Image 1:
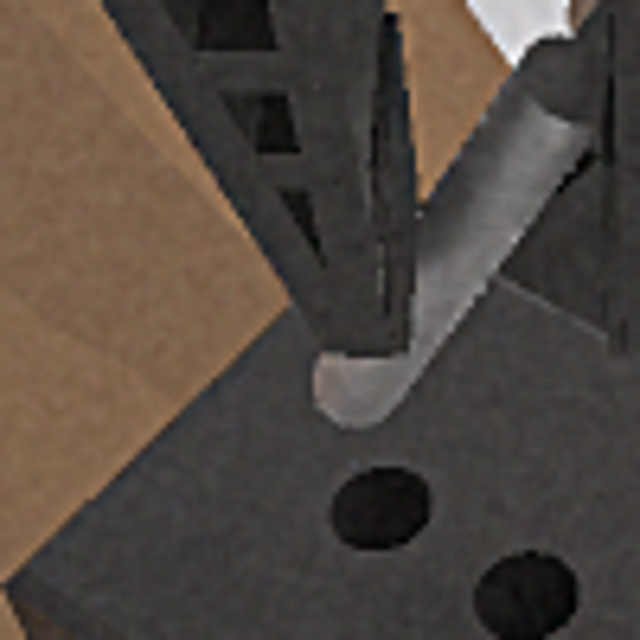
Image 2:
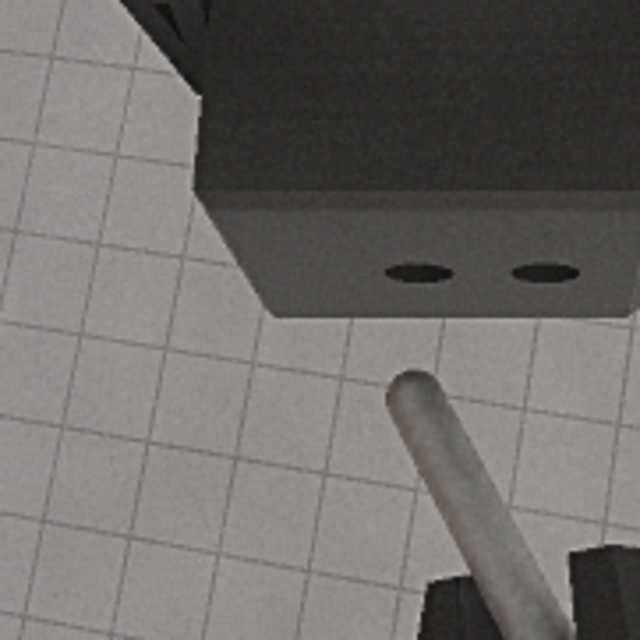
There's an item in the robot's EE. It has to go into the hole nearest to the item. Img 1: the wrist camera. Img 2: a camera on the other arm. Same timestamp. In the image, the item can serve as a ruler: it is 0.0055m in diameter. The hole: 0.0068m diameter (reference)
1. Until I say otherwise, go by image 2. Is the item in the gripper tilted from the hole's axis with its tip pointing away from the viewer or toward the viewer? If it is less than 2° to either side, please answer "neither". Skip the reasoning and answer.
Away

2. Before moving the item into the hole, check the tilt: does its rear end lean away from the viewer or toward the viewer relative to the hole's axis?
Toward

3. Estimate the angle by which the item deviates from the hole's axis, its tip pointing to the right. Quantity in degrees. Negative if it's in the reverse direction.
-28

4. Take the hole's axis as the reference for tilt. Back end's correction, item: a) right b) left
b

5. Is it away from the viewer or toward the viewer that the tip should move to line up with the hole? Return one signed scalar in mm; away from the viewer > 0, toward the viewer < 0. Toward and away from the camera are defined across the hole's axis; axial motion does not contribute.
+0.4
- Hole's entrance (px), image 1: (381, 508)
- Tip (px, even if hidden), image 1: (344, 401)
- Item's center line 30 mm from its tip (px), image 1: (508, 167)
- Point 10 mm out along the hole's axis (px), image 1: (353, 415)
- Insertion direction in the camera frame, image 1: [0.10, 0.66, 0.74]
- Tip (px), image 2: (402, 375)
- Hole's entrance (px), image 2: (418, 273)
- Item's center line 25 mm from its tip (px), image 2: (528, 615)
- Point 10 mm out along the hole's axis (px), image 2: (415, 376)
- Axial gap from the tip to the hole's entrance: 10.0 mm
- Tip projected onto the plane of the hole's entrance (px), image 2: (406, 272)
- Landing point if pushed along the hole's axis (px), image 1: (372, 494)
